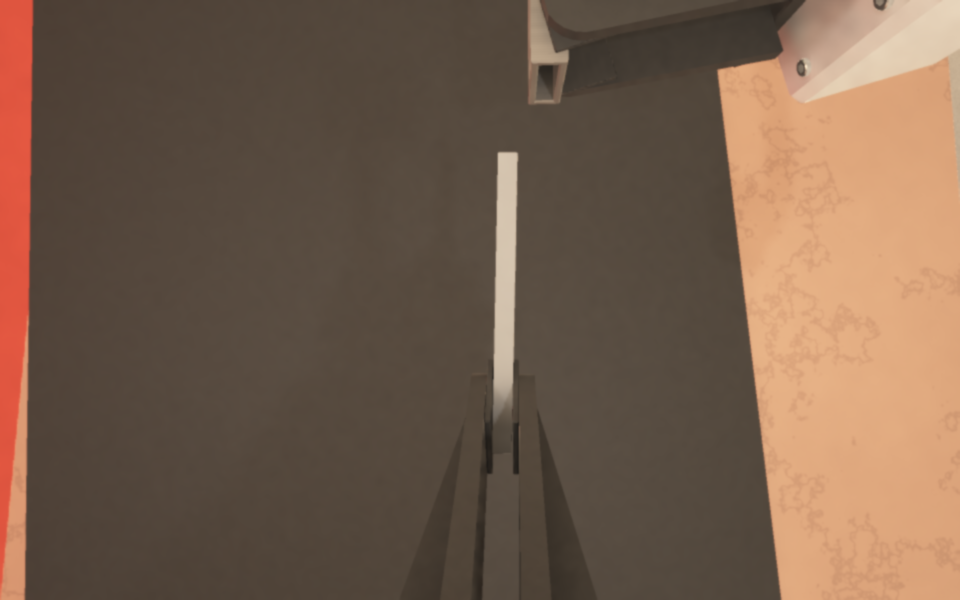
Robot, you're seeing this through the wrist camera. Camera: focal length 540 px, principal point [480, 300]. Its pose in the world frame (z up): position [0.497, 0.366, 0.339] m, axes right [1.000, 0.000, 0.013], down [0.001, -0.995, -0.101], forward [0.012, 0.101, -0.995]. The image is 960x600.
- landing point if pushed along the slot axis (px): [508, 83]
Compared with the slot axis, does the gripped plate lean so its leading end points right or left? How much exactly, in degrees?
1° right
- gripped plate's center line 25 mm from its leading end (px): [506, 258]
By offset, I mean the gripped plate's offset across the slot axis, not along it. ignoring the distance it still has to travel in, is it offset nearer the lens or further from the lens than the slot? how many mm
nearer the lens, 2 mm
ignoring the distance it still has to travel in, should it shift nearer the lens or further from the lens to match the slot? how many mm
further from the lens, 2 mm
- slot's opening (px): [546, 85]
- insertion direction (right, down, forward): [0.00, -1.00, 0.03]
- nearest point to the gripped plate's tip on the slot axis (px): [546, 164]
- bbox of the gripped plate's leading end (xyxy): [498, 152, 517, 173]
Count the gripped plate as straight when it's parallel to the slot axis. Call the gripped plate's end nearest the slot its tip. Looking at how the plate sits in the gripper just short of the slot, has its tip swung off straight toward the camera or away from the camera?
Its tip has swung 2° toward the camera.
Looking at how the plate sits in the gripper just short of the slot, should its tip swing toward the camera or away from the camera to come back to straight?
Its tip should swing 2° away from the camera.
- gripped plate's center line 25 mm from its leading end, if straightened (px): [508, 258]
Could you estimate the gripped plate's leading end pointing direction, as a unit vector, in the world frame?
[0.02, 0.99, 0.11]
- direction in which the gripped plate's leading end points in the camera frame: [0.02, -1.00, -0.01]
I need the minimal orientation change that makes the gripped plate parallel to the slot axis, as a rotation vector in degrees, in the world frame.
[-2, 0, 1]
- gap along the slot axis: 21 mm
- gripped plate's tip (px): [508, 163]
